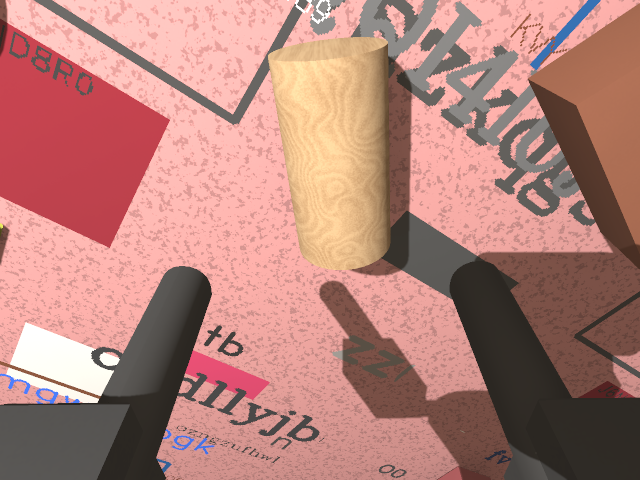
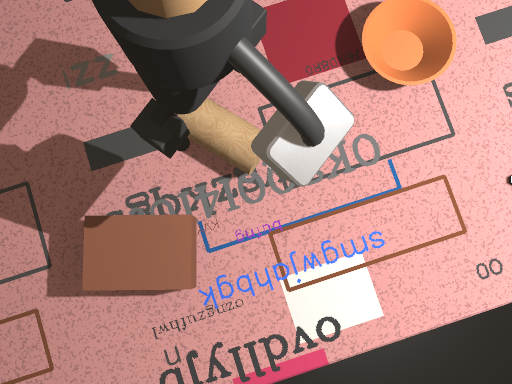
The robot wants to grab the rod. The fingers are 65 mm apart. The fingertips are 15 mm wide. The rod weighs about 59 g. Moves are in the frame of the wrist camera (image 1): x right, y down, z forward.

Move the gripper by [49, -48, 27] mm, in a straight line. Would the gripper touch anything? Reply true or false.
true
